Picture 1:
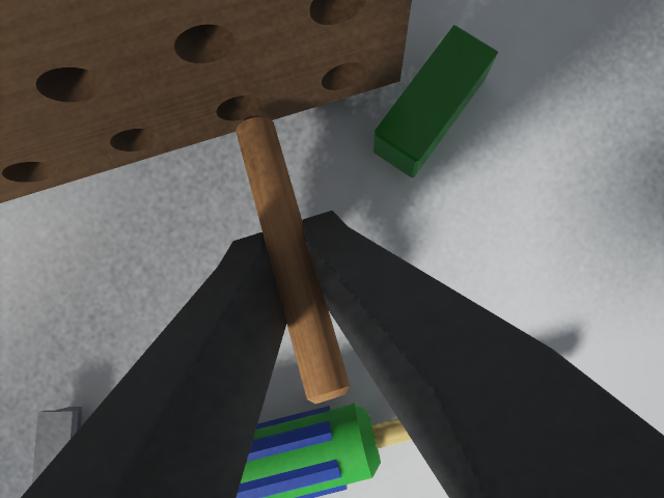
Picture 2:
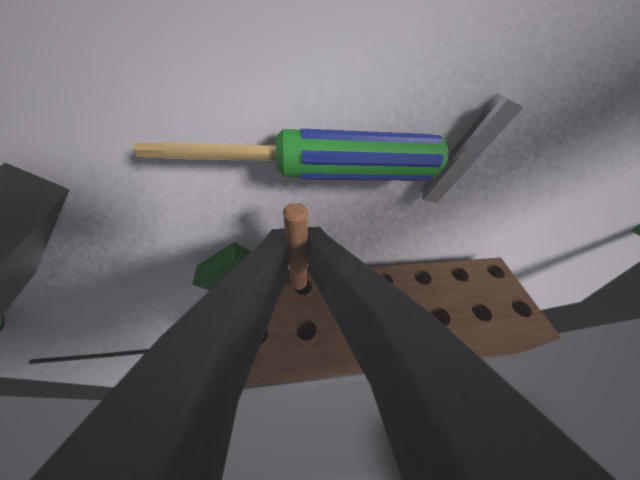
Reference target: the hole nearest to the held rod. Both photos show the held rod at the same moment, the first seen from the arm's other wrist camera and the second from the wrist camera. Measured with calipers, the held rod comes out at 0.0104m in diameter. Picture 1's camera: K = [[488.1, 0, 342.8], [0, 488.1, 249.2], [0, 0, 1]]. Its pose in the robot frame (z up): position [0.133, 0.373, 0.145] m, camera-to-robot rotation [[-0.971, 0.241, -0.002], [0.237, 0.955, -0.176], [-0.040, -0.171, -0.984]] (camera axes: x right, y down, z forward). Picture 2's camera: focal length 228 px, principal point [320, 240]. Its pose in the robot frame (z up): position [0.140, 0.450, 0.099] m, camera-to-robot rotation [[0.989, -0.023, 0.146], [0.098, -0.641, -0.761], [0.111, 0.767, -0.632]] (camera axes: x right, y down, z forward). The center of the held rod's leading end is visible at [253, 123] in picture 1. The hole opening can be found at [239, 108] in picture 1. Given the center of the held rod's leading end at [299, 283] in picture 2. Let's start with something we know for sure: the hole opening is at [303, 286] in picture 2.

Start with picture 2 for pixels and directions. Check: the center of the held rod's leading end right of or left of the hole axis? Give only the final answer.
left
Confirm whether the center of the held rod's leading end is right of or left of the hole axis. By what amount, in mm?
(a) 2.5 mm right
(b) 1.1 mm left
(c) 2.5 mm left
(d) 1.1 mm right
c
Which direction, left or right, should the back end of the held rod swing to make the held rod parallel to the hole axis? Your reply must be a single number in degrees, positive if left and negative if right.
0
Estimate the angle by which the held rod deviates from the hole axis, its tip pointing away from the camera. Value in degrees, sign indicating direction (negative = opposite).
+5
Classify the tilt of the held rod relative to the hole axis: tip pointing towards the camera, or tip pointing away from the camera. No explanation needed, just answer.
away
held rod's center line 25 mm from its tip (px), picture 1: [277, 207]
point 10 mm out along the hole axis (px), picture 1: [249, 141]
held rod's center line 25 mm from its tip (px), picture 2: [298, 265]
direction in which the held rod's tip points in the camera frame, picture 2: [-0.05, 0.57, 0.82]
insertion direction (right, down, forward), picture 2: [-0.04, 0.64, 0.77]
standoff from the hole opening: 5.3 mm
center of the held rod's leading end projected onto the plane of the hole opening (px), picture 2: [299, 286]
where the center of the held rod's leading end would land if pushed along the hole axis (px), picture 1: [248, 106]
